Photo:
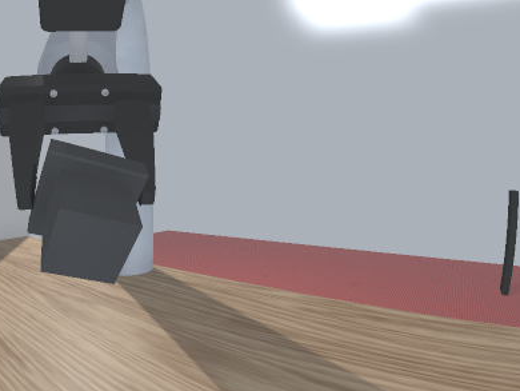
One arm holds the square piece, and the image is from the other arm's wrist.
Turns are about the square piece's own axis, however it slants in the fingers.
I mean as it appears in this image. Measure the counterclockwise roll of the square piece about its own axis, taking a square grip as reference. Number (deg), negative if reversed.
-18
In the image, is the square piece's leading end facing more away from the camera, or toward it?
toward
